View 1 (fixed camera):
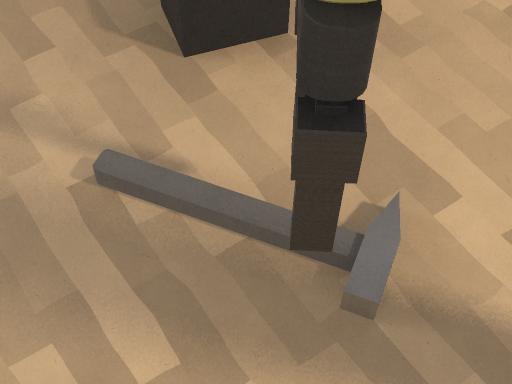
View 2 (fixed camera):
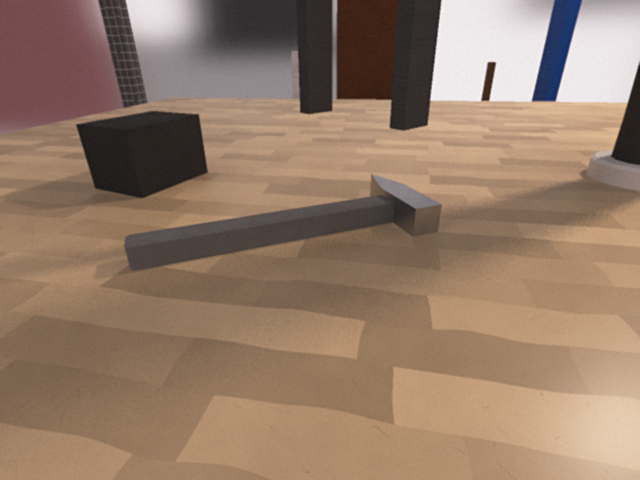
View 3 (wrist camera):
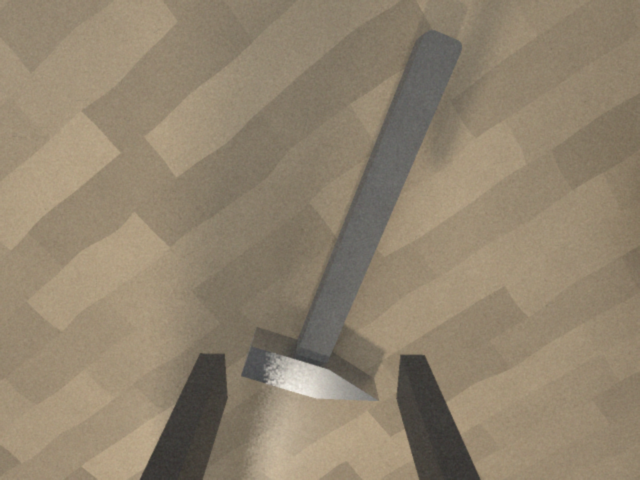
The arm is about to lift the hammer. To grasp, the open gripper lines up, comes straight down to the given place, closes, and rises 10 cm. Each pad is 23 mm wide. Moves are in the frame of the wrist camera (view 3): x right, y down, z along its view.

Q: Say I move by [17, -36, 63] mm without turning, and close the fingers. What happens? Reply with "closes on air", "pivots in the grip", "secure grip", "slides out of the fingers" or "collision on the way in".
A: secure grip

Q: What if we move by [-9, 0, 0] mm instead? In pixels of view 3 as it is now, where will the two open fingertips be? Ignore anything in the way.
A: [205, 375] and [376, 376]

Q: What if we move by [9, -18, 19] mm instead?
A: [254, 324] and [408, 325]
